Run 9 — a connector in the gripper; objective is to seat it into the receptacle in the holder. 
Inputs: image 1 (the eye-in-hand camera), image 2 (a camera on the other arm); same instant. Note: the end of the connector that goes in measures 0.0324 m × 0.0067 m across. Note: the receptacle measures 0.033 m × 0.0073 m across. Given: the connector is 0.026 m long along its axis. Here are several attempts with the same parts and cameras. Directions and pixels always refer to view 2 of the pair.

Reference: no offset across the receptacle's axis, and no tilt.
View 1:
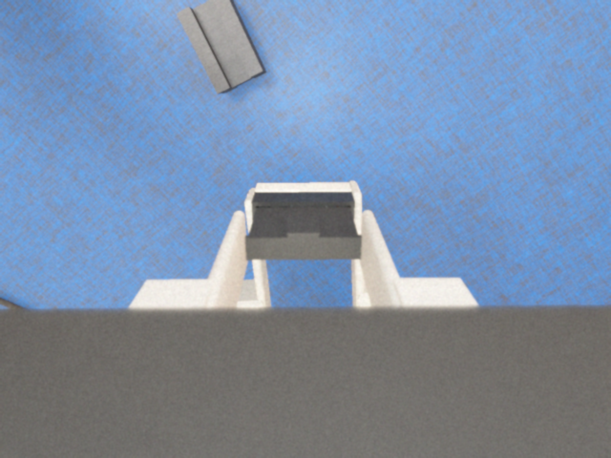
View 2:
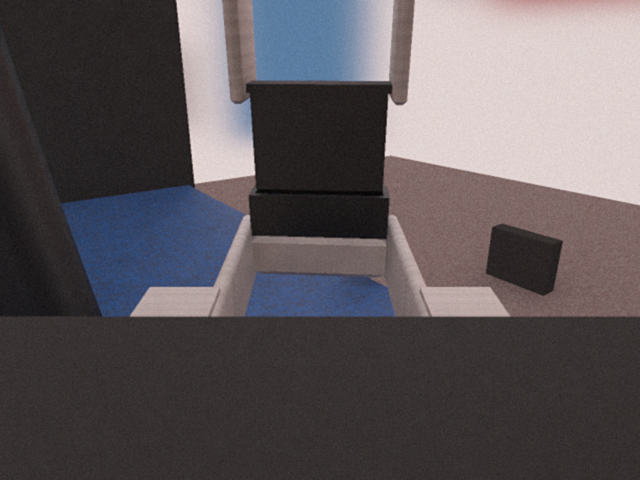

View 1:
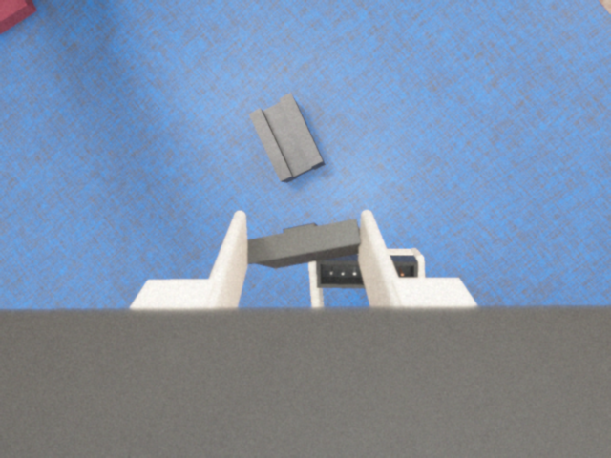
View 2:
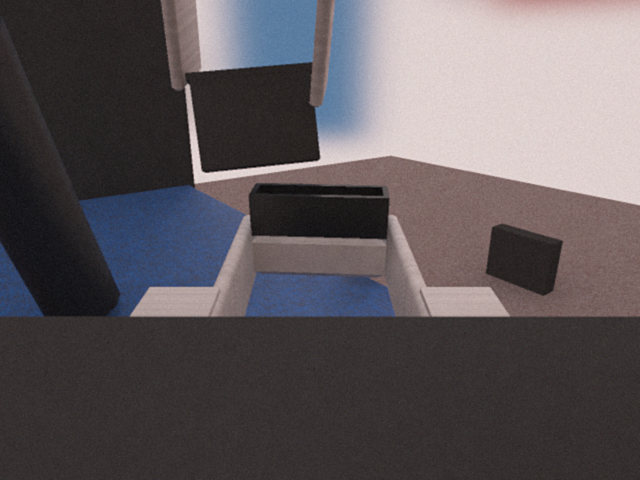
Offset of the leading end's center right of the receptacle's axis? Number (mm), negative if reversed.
-15.3
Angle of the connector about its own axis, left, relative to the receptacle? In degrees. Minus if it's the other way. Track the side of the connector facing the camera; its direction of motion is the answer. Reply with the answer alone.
-11
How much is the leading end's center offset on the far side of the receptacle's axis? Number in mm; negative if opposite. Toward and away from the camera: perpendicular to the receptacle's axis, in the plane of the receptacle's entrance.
11.4
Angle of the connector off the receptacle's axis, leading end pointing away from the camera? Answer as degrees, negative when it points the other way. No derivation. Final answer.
-19
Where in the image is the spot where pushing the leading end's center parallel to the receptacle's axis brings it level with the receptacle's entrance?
x=262, y=178
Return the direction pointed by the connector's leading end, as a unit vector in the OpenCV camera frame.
[0.11, 0.99, 0.12]
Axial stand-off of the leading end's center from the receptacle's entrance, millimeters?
3.4 mm
